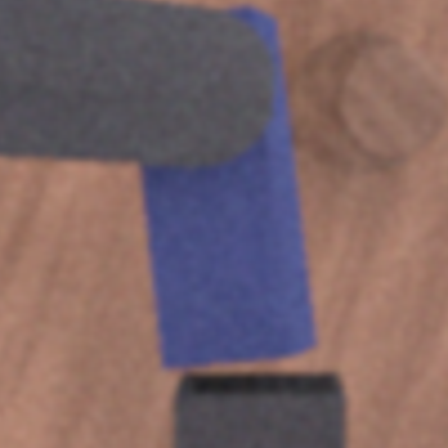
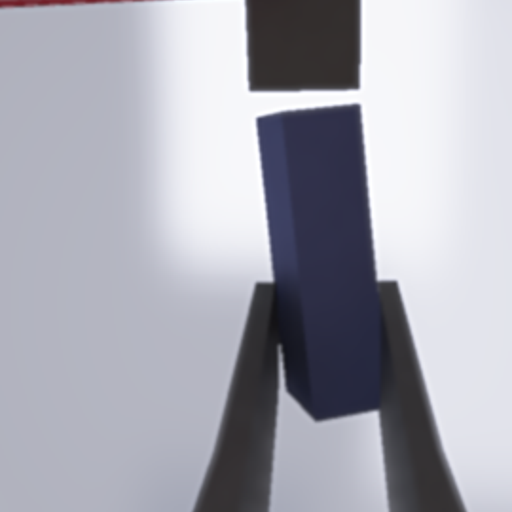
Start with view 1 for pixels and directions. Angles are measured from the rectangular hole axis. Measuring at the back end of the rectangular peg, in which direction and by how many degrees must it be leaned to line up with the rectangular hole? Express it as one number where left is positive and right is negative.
-7°
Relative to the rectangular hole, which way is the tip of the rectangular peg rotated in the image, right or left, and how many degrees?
Right, 7 degrees
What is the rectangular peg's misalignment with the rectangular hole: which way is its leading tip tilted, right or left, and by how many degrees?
Right, 7 degrees
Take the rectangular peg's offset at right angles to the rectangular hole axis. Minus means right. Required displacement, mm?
-2.6 mm
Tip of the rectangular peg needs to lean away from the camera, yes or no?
Yes
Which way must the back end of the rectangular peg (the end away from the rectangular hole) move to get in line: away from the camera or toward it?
Toward it
